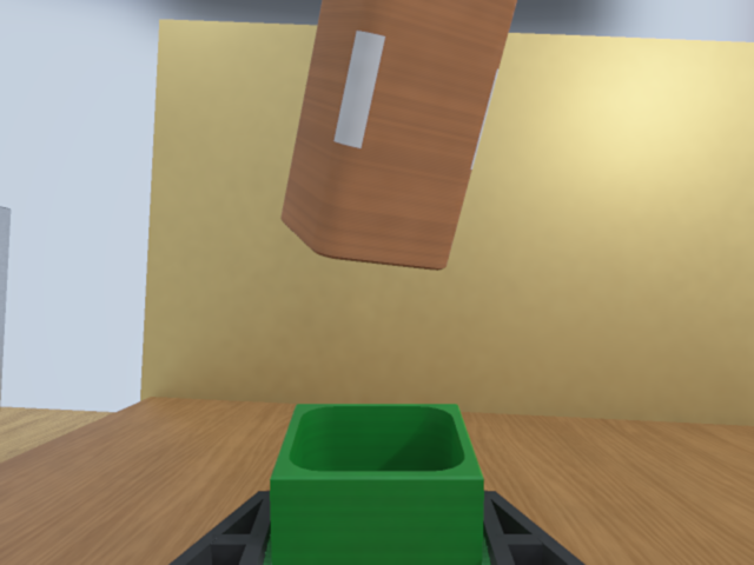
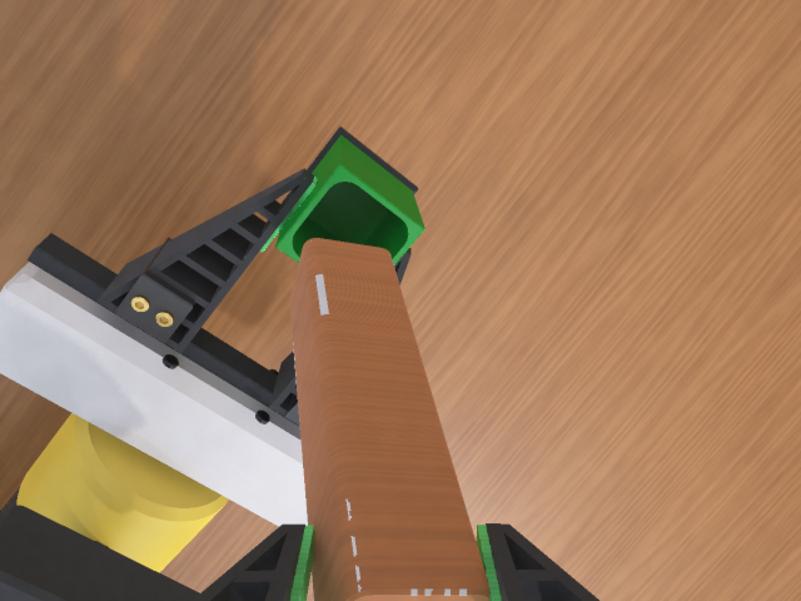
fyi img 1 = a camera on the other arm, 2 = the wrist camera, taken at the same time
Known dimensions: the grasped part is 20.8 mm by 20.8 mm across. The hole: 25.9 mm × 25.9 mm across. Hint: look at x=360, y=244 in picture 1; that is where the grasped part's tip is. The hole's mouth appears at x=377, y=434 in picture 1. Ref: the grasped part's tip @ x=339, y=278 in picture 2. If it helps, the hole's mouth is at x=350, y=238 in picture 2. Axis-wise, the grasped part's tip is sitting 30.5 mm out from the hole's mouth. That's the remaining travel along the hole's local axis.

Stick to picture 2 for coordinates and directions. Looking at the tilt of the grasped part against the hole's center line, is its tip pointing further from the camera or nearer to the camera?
Nearer
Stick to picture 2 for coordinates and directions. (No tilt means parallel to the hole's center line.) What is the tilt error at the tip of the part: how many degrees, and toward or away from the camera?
13° toward the camera
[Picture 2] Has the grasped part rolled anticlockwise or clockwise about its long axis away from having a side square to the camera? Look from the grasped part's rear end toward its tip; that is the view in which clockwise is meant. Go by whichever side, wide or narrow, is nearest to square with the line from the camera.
Clockwise
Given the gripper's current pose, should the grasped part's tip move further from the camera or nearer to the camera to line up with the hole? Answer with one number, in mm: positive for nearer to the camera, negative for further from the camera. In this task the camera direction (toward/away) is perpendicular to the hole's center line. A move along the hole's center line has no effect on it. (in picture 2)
-0.5
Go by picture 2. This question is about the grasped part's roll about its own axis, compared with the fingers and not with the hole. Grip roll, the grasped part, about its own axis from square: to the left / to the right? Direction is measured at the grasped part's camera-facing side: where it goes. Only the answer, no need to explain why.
Right
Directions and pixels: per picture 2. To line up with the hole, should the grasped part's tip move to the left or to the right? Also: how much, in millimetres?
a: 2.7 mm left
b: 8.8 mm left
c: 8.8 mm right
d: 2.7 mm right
d
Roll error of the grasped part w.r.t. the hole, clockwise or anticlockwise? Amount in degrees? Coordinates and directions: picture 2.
Anticlockwise, 24°
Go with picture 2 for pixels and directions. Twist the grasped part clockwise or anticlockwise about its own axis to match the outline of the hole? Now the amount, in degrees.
Clockwise, 24°
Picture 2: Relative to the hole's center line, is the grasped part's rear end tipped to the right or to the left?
Right
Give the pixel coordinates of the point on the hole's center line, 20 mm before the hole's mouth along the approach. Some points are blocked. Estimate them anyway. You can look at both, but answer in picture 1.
x=377, y=311
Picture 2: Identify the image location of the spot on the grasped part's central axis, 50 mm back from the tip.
x=369, y=439
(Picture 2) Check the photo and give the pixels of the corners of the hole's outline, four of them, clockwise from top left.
x=341, y=173, x=416, y=230, x=358, y=299, x=284, y=246
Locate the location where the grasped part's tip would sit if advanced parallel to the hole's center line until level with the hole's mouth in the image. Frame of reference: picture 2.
x=340, y=236
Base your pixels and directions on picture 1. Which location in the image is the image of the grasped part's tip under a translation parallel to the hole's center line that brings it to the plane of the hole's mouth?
x=361, y=438
